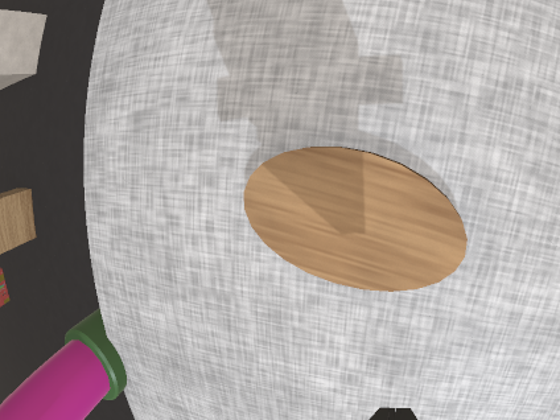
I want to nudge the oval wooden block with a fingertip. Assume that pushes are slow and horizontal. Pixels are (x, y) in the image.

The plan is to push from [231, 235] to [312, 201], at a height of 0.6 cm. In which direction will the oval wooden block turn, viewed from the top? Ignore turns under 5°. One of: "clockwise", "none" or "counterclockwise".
clockwise
